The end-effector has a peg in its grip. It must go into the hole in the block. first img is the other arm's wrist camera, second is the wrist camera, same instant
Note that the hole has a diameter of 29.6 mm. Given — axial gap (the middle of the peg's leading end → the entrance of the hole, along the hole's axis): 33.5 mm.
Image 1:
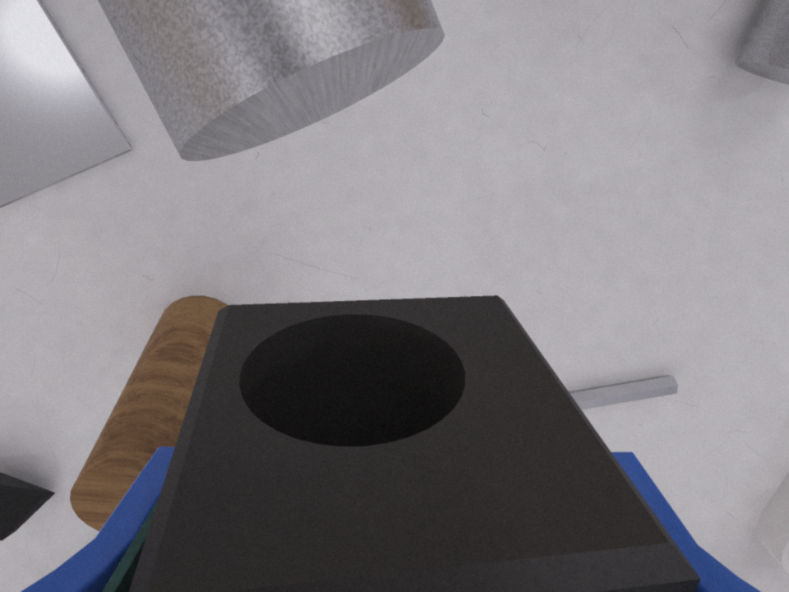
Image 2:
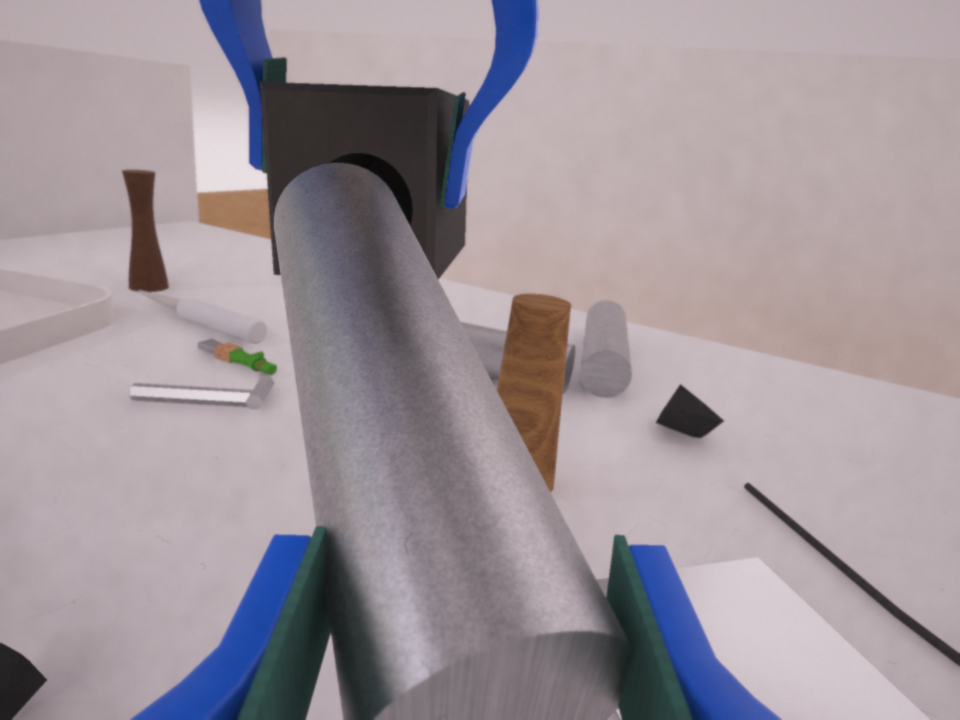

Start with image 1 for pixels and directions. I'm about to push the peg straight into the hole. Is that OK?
No. Swing the peg's tail end 24.7 degrees to the right and 16.5 degrees nearer to the camera, pivoting on its tip. Move the peg 4.1 mm to the right. Then guide it straight in.
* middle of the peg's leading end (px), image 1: (314, 101)
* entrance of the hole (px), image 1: (354, 368)
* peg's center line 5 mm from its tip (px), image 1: (292, 53)
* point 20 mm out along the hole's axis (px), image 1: (354, 225)
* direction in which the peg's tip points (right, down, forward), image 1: [0.41, 0.89, 0.21]
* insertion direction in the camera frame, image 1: [-0.03, 0.89, 0.45]
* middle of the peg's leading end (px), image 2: (338, 224)
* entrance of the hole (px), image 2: (361, 207)
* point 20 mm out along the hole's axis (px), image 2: (339, 215)
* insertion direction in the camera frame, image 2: [0.11, -0.33, 0.94]
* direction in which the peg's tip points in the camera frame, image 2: [-0.30, -0.58, 0.76]
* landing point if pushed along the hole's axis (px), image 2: (375, 208)
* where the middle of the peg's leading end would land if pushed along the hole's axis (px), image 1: (323, 369)

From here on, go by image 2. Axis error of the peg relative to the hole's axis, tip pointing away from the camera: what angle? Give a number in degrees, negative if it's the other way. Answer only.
16.8

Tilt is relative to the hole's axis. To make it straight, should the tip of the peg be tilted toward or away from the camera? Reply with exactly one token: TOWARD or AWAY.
TOWARD
